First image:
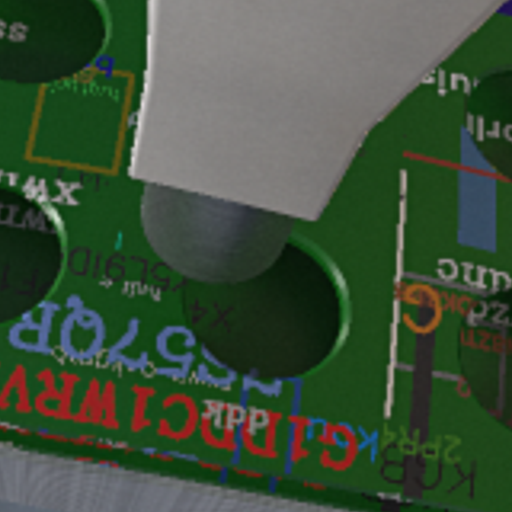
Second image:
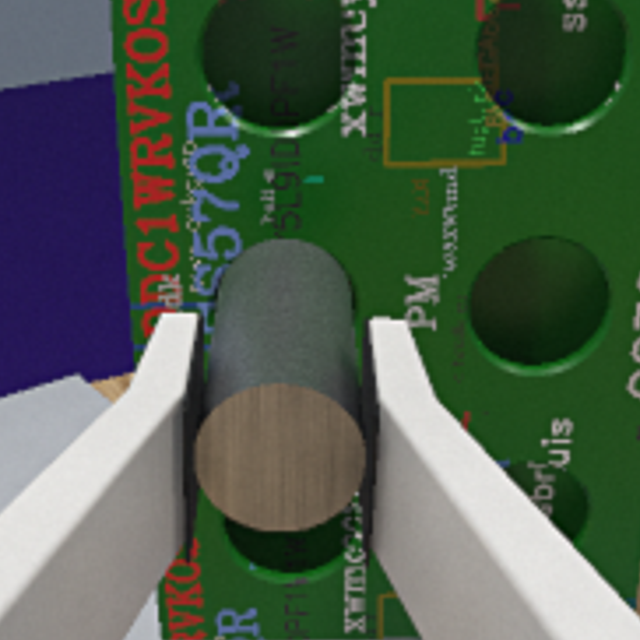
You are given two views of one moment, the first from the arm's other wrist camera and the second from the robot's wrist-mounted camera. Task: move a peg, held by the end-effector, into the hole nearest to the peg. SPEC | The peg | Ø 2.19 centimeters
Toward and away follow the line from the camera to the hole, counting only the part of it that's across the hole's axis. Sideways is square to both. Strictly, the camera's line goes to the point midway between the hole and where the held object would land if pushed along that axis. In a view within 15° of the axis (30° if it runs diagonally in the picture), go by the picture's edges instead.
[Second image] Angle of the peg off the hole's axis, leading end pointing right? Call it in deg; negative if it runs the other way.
0

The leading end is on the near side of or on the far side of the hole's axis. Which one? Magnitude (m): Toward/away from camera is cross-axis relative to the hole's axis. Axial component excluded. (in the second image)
Near side, 0.0127 m
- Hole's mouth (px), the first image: [267, 300]
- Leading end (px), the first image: [215, 216]
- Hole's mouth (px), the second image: [284, 312]
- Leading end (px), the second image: [284, 301]
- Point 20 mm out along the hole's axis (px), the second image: [283, 360]
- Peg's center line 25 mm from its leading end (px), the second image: [282, 368]
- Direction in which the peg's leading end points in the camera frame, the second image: [-0.02, -0.38, 0.92]
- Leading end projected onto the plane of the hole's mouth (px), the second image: [286, 248]
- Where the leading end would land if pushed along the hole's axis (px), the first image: [192, 282]
